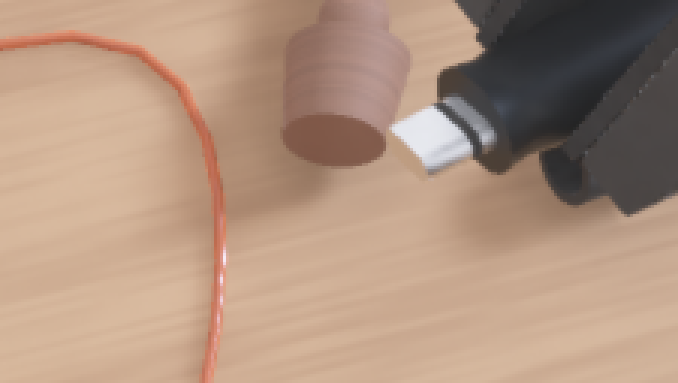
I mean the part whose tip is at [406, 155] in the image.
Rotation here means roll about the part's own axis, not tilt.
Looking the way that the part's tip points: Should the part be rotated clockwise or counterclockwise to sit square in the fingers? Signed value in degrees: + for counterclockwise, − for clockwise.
+23
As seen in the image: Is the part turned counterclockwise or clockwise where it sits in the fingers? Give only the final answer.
counterclockwise
